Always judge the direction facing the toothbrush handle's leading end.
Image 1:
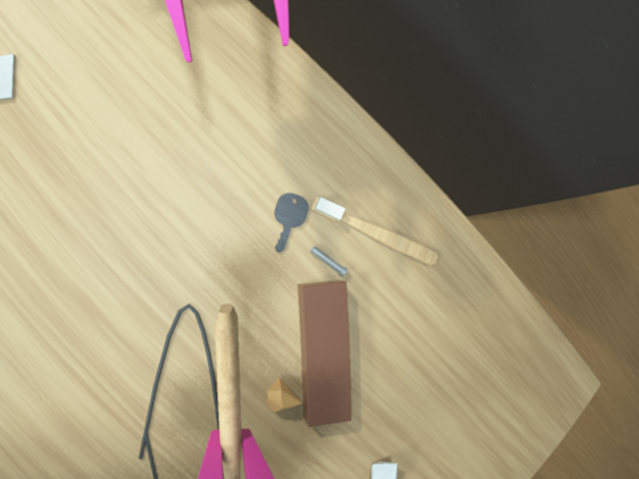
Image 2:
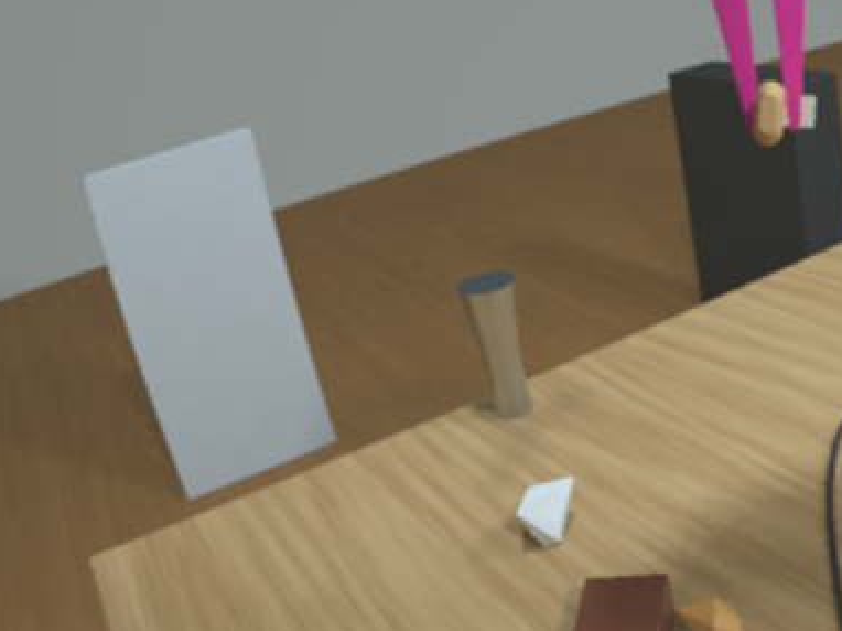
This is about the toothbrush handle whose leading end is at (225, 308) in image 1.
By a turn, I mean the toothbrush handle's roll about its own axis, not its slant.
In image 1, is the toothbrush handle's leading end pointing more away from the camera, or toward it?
Toward

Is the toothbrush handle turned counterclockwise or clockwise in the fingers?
Clockwise

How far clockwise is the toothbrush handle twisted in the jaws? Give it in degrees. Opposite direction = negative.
+11
